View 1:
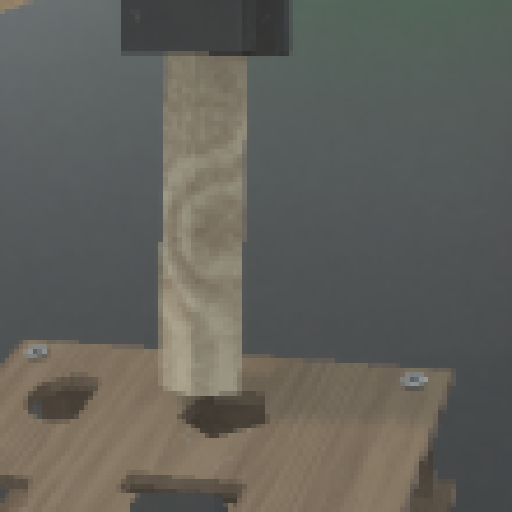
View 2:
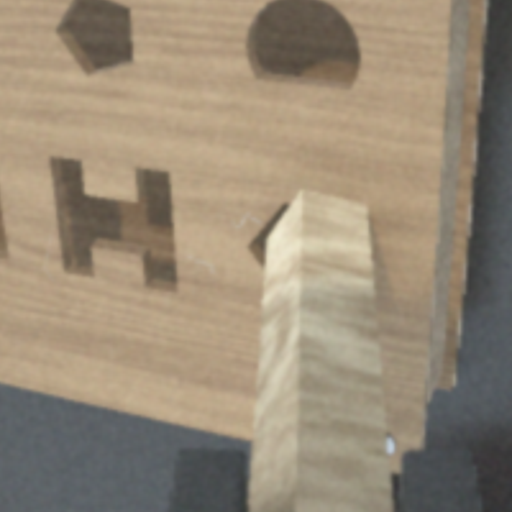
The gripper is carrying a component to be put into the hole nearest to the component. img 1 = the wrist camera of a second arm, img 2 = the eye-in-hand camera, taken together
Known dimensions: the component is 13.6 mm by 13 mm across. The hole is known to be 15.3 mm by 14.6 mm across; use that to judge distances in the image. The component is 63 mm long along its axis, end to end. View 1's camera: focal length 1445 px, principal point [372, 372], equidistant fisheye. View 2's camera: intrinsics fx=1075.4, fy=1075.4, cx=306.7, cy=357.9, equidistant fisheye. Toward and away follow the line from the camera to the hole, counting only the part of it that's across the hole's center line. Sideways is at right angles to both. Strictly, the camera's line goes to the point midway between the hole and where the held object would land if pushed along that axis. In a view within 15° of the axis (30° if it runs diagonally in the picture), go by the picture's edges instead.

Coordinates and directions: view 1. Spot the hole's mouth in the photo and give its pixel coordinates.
[226, 411]
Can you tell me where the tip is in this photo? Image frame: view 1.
[204, 386]
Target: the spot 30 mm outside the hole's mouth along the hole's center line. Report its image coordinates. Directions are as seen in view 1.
[205, 245]
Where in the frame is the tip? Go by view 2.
[322, 235]
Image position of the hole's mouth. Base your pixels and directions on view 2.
[302, 256]
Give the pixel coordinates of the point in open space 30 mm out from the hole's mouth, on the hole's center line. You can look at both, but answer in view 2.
[213, 380]
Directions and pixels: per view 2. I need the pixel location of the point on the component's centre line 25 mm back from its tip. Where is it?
[324, 346]
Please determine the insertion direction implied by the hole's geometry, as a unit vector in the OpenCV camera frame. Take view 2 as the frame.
[0.33, -0.54, 0.78]
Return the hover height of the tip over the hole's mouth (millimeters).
2.2 mm
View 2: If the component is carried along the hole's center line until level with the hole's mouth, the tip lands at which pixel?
[328, 228]
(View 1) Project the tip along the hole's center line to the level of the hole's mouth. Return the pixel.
[205, 397]
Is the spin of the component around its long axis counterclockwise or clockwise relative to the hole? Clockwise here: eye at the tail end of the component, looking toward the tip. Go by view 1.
Counterclockwise
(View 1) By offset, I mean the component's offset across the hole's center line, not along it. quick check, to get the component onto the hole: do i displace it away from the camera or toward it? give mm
toward the camera, 5.1 mm
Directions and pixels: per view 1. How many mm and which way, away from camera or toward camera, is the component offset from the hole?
5.1 mm away from the camera.
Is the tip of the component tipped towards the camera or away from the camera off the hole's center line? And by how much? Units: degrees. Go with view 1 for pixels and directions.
Towards, 17 degrees
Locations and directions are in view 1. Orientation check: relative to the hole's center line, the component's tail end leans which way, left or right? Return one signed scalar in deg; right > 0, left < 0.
+8
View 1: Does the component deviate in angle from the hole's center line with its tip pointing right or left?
Left
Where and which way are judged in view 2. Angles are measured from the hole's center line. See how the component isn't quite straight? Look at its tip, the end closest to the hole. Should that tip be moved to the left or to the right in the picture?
Right
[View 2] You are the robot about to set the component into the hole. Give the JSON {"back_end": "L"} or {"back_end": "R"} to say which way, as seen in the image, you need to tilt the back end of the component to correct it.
{"back_end": "L"}
